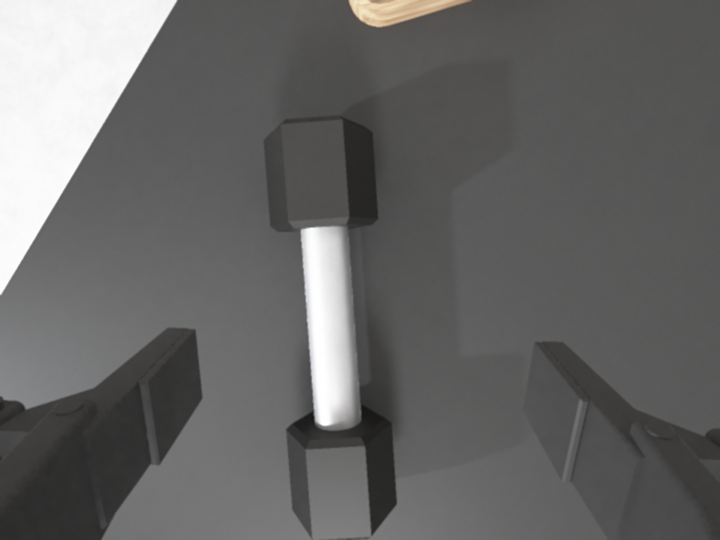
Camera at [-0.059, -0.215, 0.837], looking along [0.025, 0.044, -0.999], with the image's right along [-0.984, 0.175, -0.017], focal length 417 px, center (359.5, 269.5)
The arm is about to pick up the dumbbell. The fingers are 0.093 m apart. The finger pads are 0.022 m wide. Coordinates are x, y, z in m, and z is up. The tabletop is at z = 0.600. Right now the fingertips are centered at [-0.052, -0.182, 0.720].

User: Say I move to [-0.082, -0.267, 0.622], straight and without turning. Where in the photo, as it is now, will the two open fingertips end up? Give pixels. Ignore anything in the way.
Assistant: [303, 139] and [486, 144]

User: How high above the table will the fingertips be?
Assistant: 0.022 m

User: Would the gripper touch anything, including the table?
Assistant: Yes.
